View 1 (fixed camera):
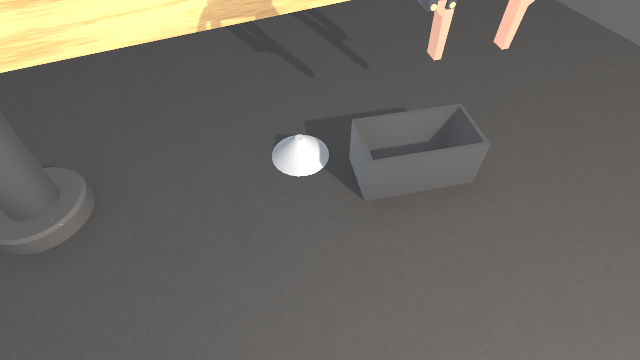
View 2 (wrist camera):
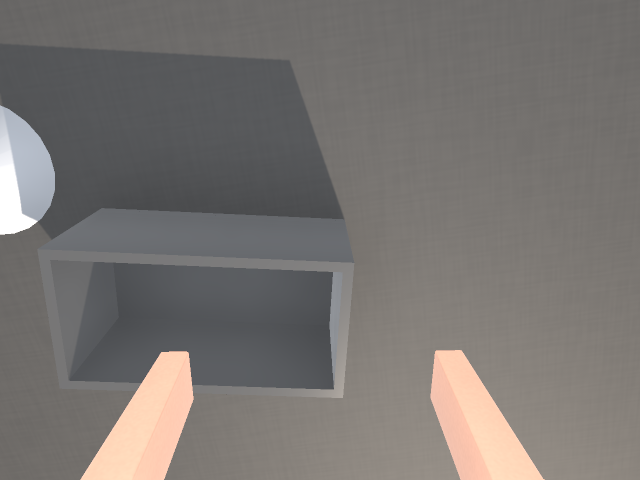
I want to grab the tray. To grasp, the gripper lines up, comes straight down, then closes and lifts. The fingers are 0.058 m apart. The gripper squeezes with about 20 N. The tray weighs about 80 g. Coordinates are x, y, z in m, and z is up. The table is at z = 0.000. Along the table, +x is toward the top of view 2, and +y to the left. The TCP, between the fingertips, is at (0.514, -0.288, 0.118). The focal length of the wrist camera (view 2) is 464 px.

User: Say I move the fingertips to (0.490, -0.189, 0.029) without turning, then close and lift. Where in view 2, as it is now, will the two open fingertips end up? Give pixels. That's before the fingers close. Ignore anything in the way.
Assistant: (19, 298) and (153, 297)

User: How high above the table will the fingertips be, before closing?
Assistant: 0.029 m

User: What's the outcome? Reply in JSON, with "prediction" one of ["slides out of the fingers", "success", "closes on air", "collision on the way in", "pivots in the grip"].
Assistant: {"prediction": "success"}

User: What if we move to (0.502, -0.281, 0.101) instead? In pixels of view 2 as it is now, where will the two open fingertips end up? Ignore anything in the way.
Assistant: (184, 374) and (389, 373)
